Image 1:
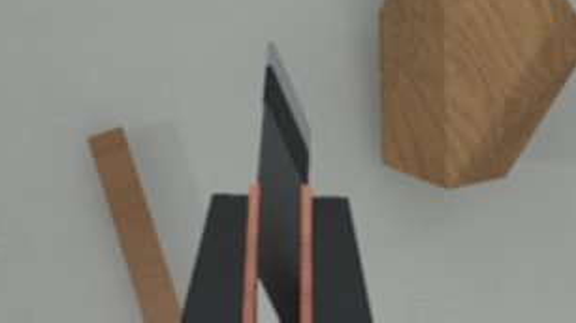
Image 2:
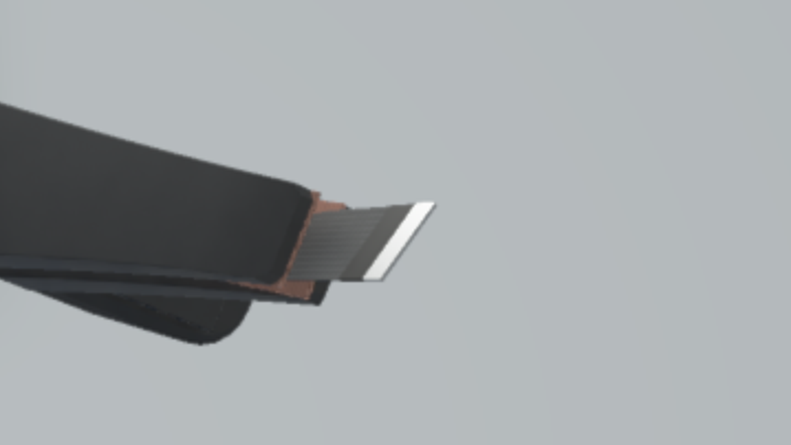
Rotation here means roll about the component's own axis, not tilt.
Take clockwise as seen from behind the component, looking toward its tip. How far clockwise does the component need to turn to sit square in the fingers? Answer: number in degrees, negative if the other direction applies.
19
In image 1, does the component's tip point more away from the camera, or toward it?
Away
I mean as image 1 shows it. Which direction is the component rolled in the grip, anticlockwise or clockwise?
Anticlockwise
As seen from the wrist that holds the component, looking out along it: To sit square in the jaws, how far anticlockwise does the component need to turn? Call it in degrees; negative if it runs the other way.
-19
